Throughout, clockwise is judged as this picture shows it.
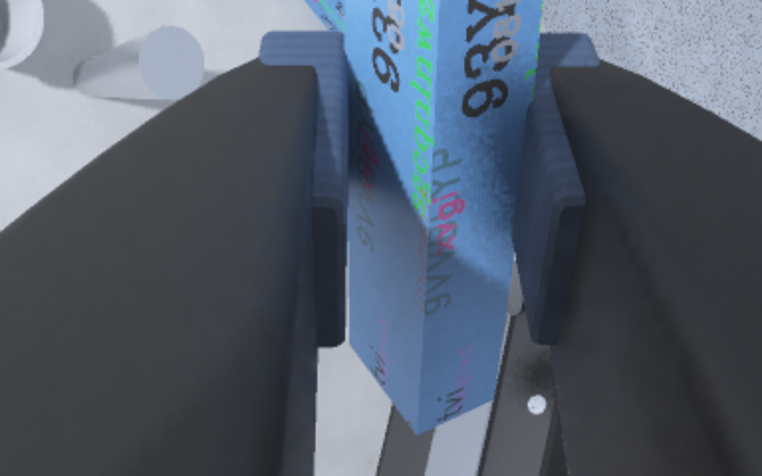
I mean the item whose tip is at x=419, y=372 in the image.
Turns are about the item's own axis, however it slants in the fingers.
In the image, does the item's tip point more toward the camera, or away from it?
away
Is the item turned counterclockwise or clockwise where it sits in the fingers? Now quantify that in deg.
counterclockwise, 28 deg
